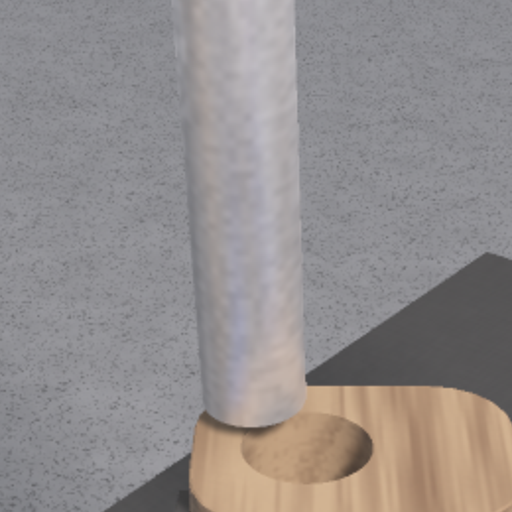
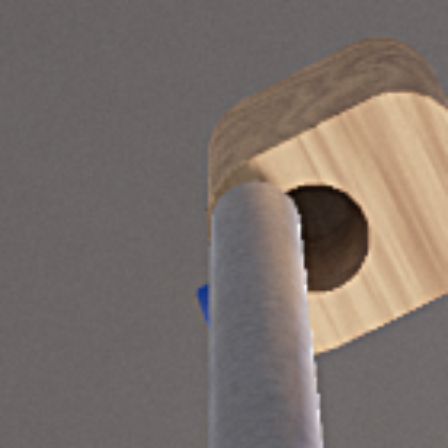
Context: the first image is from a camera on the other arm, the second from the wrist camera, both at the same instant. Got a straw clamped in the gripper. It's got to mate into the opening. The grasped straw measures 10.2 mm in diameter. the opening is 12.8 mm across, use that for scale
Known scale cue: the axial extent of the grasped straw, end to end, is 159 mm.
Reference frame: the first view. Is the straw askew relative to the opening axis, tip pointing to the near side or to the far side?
Far side
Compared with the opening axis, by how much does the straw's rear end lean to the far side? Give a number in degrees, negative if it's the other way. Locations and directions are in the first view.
-2
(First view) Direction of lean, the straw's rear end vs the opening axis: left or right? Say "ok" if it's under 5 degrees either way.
ok
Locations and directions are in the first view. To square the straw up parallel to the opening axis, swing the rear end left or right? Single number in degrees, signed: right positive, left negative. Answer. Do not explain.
1
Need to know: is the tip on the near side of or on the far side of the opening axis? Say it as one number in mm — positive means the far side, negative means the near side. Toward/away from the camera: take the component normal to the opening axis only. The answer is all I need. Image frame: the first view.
5.1
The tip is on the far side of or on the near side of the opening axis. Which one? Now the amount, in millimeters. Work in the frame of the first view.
Far side, 5.1 mm
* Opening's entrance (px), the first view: [307, 446]
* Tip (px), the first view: [254, 397]
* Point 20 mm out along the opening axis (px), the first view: [306, 258]
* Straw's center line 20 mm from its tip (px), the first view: [244, 213]
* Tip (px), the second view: [255, 225]
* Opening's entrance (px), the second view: [314, 238]
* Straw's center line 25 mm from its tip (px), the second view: [258, 289]
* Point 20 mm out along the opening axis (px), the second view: [321, 281]
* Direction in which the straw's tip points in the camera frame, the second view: [-0.02, -0.45, 0.89]
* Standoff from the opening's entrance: 2.5 mm
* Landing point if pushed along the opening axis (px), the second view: [255, 220]
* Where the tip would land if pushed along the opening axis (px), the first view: [254, 419]
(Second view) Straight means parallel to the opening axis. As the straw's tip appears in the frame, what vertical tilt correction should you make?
Tip tilted down
